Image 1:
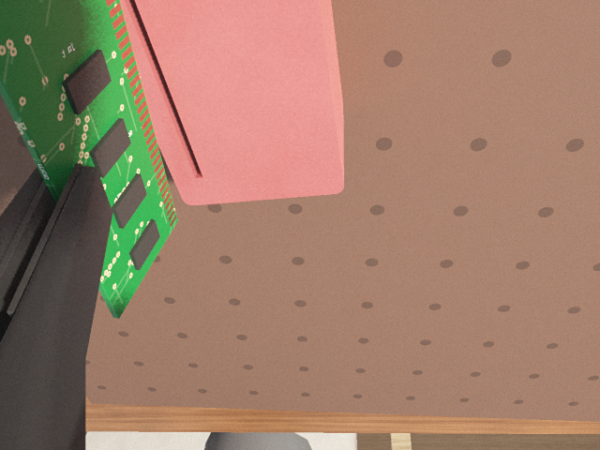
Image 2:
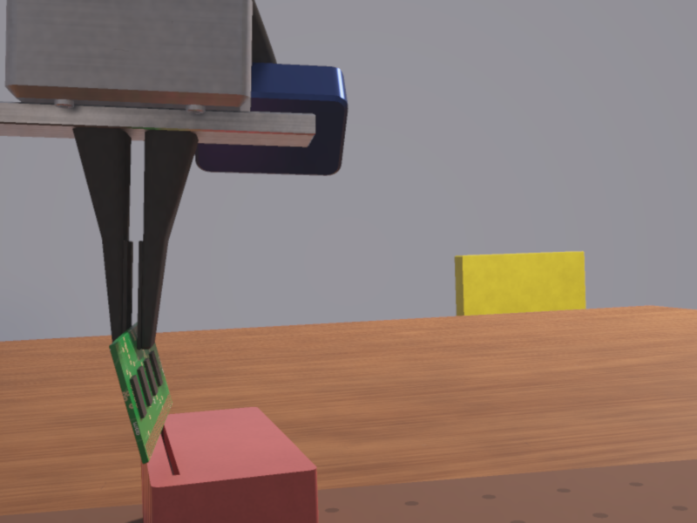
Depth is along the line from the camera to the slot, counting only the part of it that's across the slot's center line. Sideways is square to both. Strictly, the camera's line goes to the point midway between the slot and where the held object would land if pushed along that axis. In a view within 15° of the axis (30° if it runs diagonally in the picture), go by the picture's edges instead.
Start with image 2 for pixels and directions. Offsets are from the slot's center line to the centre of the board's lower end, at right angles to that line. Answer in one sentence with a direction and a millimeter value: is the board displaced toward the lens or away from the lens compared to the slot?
It is displaced 9 mm toward the lens.
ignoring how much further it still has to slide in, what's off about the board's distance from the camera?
it's too close
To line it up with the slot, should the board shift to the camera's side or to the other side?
the other side
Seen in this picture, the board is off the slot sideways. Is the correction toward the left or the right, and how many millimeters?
Toward the right, 2 mm
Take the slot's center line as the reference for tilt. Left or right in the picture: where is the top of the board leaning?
Left
